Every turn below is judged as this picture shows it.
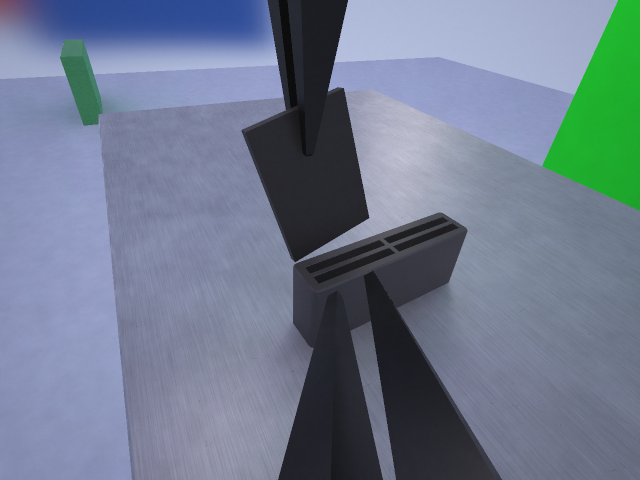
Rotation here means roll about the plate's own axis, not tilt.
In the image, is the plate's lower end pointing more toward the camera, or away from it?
Away
